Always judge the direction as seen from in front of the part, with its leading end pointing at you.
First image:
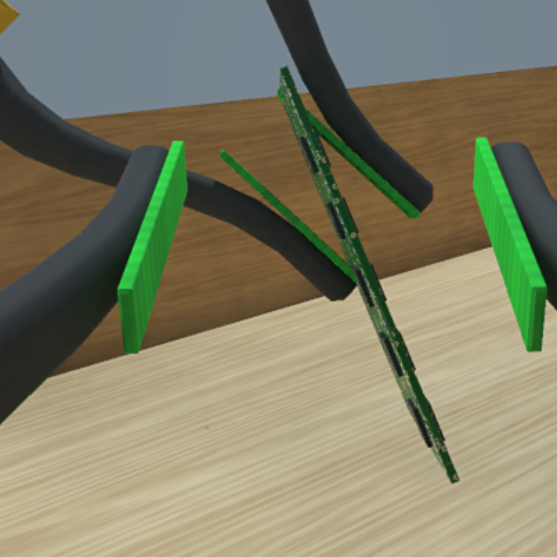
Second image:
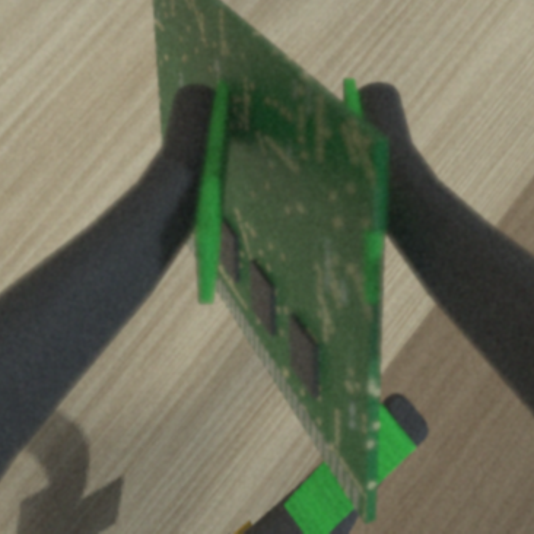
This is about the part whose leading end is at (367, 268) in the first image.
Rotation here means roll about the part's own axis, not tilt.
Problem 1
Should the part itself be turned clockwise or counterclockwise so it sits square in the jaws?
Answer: Counterclockwise

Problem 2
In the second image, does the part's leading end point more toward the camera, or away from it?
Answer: Away

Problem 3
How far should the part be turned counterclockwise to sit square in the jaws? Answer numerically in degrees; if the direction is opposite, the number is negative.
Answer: +25
